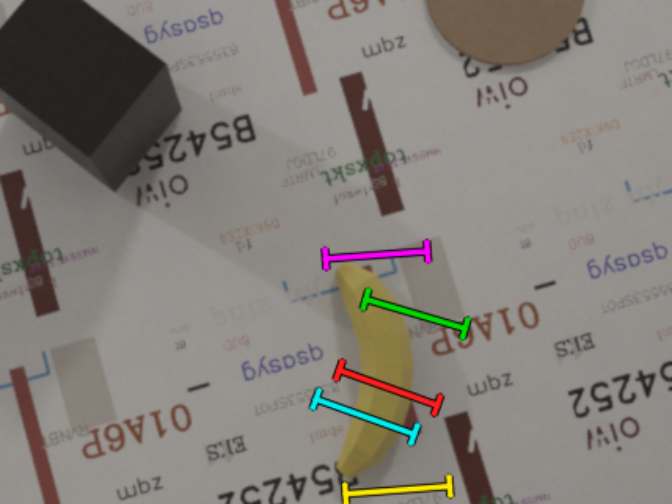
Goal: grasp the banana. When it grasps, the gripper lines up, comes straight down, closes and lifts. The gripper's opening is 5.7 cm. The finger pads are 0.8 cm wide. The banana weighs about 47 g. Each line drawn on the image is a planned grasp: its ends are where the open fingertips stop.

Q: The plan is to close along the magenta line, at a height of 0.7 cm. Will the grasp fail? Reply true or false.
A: true
